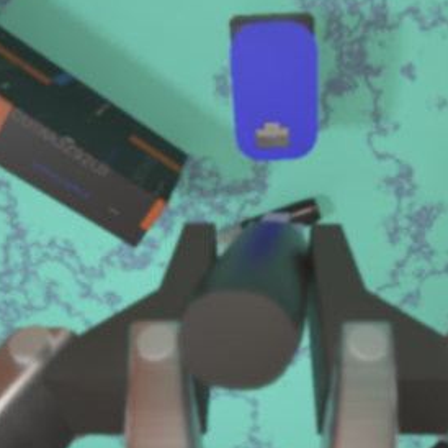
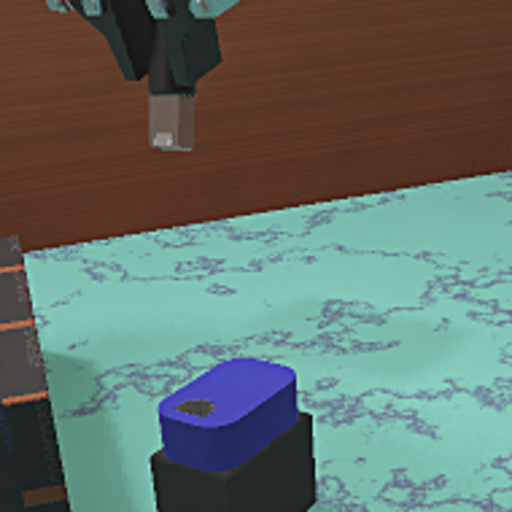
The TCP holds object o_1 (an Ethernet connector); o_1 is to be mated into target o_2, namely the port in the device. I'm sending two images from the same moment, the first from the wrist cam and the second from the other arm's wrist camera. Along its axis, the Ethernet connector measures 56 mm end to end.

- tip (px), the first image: (277, 237)
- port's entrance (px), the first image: (272, 138)
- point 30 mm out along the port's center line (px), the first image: (273, 165)
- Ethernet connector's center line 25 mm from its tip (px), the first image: (265, 266)
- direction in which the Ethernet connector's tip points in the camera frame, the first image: [0.09, -0.15, 0.98]
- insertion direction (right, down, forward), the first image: [-0.01, -0.44, 0.90]
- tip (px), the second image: (171, 148)
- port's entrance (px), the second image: (195, 408)
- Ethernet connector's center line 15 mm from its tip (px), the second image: (172, 95)
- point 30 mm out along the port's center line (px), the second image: (185, 324)
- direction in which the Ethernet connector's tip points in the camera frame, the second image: [-0.04, 0.99, 0.14]
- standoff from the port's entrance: 85.0 mm
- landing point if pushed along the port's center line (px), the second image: (201, 404)
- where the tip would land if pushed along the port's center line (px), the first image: (271, 130)
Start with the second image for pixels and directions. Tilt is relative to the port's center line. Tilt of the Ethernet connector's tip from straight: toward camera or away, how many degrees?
Toward, 17°
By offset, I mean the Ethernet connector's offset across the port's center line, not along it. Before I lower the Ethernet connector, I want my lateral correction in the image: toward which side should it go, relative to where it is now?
The left.
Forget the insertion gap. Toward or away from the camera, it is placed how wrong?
Too far away from the camera
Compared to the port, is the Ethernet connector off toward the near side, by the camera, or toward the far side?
Toward the far side, 2.4 mm.
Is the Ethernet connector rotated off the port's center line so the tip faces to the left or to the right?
left
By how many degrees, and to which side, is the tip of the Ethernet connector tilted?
8° to the left
